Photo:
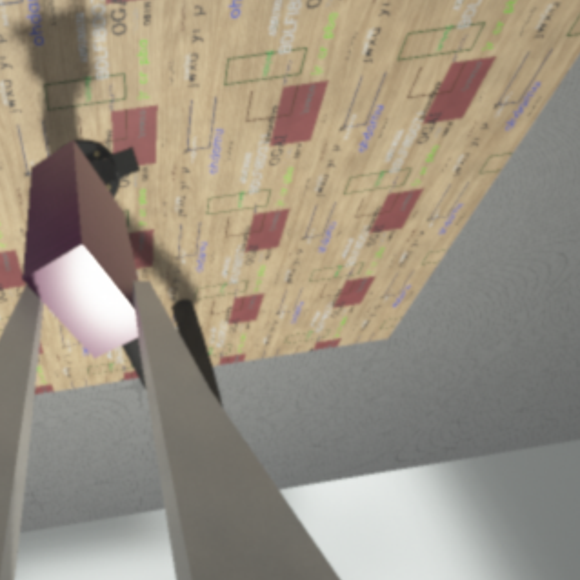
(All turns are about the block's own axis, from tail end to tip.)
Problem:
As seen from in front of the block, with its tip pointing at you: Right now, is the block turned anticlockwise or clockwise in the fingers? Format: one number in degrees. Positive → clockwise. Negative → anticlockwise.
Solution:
32

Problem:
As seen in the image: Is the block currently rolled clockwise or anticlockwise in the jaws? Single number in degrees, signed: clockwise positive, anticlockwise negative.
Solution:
-32

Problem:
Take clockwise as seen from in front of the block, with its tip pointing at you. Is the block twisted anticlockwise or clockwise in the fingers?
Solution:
Clockwise
